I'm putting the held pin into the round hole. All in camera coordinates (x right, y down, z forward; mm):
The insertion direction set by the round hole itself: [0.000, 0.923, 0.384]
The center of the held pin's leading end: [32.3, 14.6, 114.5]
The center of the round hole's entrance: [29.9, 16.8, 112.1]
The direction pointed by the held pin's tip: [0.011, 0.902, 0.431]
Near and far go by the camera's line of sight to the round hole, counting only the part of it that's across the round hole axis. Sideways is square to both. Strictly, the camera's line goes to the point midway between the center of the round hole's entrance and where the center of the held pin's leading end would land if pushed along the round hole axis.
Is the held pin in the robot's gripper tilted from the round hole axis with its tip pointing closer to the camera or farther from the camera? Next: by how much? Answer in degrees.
3.0° farther
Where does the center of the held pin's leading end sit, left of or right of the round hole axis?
Right
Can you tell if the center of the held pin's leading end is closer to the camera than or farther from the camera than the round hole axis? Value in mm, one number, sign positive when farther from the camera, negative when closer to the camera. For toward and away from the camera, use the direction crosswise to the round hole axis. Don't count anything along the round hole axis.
3.6
